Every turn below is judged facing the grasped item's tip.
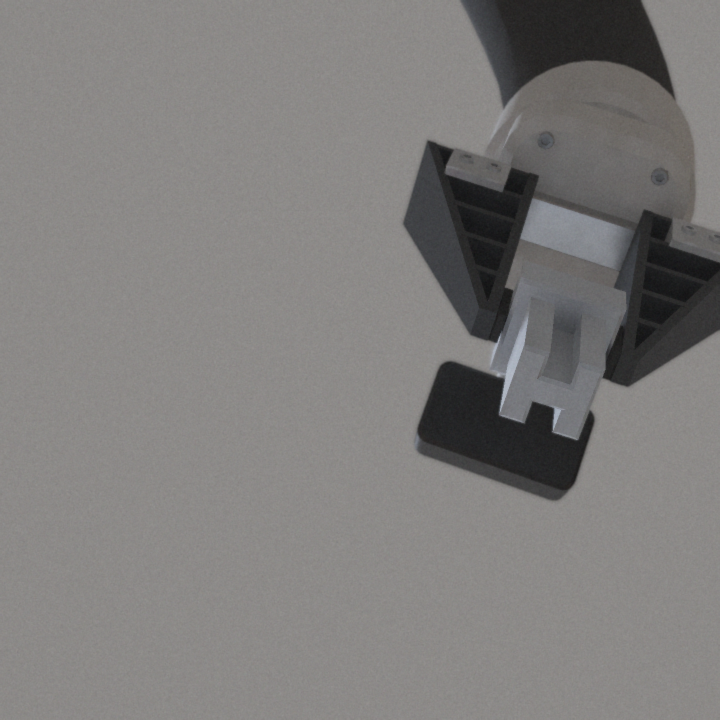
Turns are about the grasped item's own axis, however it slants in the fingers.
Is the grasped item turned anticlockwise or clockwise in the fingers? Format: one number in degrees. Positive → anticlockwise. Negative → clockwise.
0.0
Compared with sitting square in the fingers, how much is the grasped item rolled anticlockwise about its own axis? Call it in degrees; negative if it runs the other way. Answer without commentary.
0.0
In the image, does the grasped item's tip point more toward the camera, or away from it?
Toward
